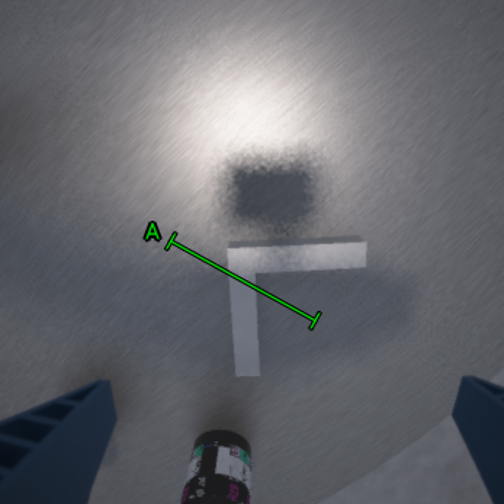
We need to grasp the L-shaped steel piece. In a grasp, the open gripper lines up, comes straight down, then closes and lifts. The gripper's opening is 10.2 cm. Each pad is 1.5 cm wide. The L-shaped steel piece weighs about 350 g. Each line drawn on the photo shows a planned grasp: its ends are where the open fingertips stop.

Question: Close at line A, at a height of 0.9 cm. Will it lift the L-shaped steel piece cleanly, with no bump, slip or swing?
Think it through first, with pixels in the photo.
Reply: Open fingertips: [170, 241] and [315, 320]
Way in: clear.
The fingers overlap it by 1.0 cm from their tips.
Width at the pads: 2.8 cm
Once gripped, the pads press on it head-on.
Weight: about 350 g
Center of mass: [272, 286], 1.9 cm horizontally from the middle of where it's gripped
The pads can hold that.
Answer: Yes
